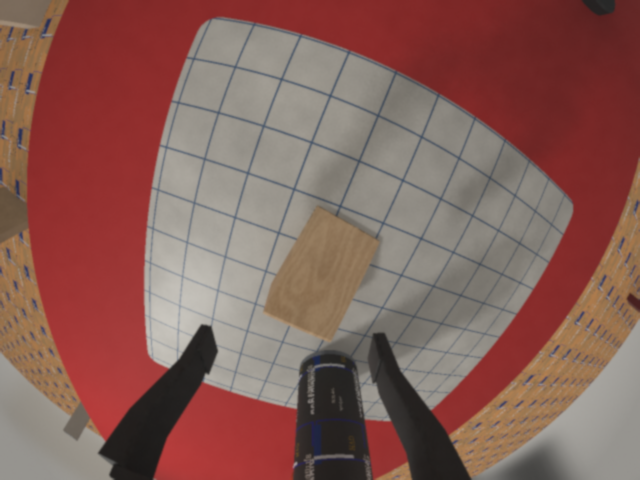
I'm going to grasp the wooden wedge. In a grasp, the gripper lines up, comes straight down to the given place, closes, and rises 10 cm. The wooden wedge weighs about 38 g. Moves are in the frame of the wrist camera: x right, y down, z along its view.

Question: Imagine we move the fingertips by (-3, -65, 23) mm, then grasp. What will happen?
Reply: The fingers miss it, and close on air.

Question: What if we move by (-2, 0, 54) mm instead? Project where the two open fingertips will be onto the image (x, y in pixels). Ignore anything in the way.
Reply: (240, 312) and (352, 316)

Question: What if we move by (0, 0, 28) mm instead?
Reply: (231, 323) and (361, 328)
